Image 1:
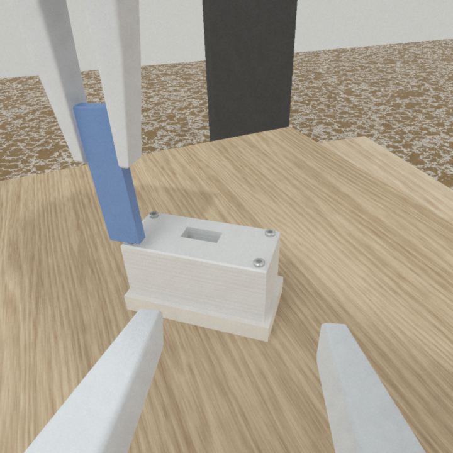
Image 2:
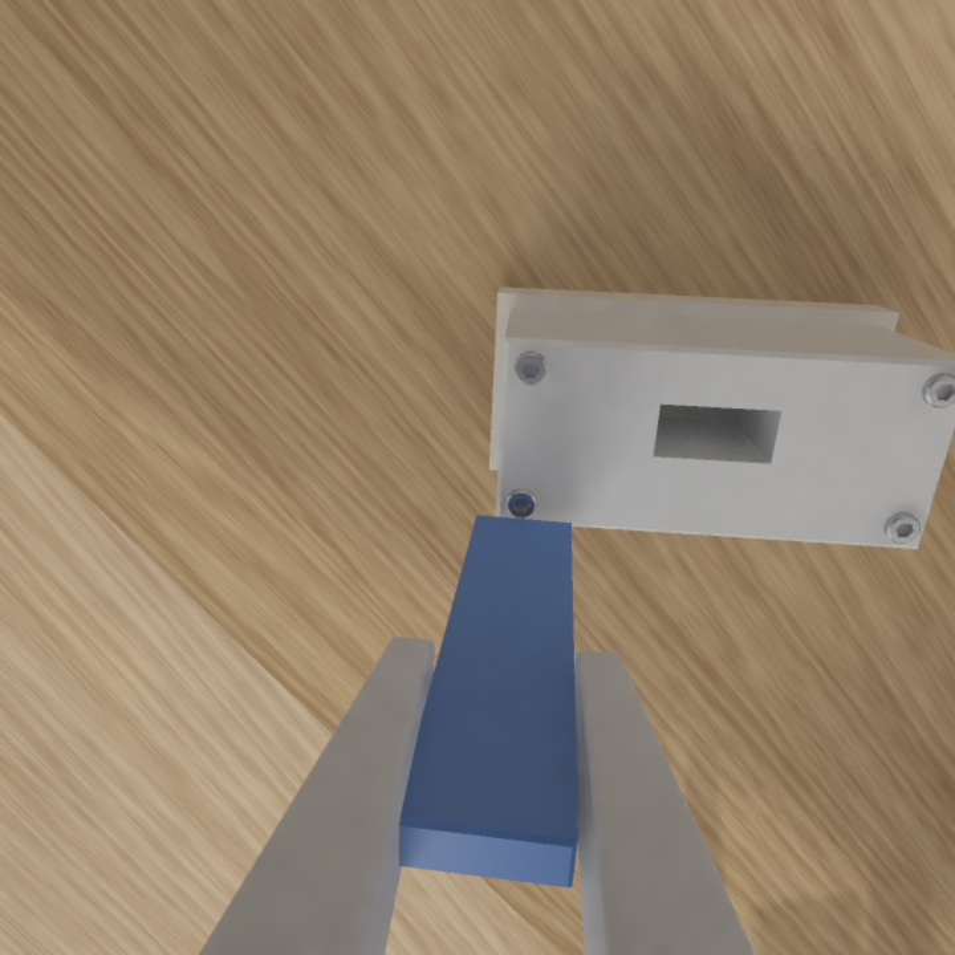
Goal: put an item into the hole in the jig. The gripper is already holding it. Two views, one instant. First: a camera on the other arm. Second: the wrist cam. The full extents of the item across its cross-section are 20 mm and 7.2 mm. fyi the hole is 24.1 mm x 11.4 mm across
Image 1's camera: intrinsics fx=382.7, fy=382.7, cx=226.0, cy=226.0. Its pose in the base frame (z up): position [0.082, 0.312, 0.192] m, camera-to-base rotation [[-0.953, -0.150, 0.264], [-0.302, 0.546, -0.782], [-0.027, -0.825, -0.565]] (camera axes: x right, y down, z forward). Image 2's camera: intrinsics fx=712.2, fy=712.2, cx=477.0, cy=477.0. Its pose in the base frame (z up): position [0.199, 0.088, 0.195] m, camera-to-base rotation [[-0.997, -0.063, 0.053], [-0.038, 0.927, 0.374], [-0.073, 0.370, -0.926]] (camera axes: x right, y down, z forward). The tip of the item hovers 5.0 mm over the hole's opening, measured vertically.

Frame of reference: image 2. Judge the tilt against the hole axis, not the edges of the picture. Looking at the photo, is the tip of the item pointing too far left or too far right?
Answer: It's pointing too far right.
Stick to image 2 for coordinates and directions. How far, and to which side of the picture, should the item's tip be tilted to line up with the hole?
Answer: 2° to the left
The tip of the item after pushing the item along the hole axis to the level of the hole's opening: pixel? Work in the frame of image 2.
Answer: (523, 522)
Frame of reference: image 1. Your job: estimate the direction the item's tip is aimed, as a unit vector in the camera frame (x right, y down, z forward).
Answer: [0.07, 0.83, 0.56]
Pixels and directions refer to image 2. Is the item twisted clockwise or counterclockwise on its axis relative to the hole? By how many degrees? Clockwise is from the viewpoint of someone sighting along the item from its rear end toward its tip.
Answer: 0°
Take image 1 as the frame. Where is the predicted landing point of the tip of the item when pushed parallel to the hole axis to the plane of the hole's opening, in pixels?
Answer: (129, 246)
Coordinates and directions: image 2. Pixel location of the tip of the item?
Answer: (522, 533)
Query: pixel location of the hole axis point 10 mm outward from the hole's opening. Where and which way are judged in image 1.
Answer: (200, 221)
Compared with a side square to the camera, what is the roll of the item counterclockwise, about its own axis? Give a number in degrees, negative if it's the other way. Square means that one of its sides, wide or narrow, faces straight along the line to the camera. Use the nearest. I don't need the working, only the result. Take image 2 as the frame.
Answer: +3
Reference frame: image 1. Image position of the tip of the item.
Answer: (128, 239)
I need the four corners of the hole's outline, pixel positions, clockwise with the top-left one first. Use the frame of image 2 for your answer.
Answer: (660, 404), (781, 410), (770, 463), (653, 456)
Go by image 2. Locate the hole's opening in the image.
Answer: (716, 434)
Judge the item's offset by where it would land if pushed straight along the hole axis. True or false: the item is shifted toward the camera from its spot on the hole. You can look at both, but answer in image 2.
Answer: False
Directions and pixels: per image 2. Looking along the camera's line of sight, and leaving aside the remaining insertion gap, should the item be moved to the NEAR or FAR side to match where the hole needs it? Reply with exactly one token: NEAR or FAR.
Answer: NEAR
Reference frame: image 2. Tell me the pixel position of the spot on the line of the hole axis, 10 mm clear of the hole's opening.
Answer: (728, 450)
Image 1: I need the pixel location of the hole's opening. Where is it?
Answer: (201, 234)
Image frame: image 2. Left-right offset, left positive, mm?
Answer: 43.7 mm
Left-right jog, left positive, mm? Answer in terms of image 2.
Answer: -43.7 mm
